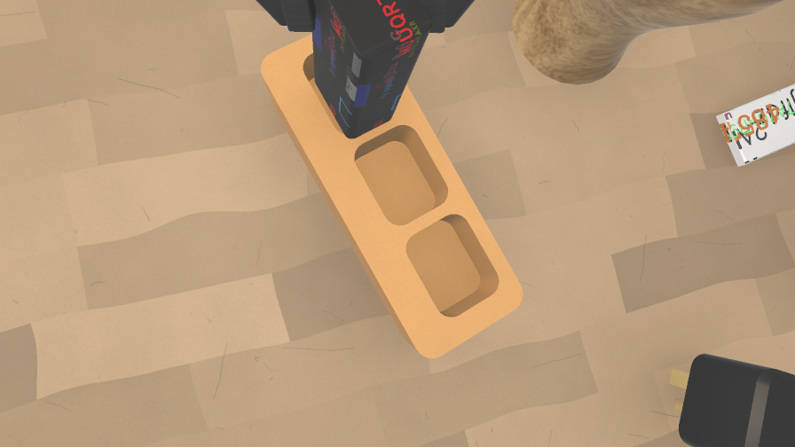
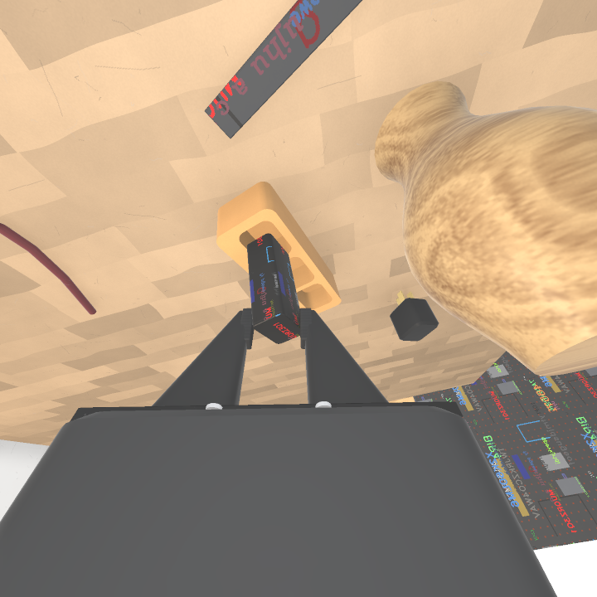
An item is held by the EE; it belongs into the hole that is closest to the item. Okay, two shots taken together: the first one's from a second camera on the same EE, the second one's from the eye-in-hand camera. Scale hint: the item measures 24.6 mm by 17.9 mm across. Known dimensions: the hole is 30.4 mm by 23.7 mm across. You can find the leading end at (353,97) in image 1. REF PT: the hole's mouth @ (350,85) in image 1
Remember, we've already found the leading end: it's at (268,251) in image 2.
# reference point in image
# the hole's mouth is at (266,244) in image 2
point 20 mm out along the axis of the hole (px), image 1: (353,58)
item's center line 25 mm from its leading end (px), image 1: (359,64)
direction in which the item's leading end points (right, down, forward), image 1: [-0.15, 0.10, 0.98]
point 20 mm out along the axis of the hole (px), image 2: (269,267)
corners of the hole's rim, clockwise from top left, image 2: (235,237), (268,217), (294,250), (264,266)
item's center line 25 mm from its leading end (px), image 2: (272,280)
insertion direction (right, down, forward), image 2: [-0.15, -0.79, 0.59]
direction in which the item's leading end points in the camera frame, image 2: [-0.16, -0.79, 0.59]
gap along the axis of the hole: 1.1 mm
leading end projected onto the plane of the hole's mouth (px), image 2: (268,249)
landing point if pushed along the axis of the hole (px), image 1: (353,98)

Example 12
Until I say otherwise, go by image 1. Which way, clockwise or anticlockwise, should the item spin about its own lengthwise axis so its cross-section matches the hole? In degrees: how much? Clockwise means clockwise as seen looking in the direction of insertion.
0°

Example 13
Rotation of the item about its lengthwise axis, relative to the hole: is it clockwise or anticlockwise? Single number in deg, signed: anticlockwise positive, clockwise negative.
0

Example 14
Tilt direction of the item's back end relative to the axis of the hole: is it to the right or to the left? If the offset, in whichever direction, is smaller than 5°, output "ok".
ok

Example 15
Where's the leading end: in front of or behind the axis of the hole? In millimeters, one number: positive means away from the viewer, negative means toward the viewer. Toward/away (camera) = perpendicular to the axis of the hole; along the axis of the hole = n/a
-4.6

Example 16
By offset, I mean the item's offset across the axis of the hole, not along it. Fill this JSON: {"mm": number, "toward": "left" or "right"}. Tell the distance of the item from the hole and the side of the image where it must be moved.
{"mm": 1.5, "toward": "left"}

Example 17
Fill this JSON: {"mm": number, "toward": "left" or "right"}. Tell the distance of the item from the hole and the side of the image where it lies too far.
{"mm": 1.5, "toward": "right"}

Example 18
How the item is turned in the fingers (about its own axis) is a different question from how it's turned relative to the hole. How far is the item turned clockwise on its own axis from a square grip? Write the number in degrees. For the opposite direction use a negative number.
-30

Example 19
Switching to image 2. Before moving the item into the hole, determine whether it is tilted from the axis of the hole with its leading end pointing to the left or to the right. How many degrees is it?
1° left

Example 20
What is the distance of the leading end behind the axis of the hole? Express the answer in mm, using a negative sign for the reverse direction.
4.8
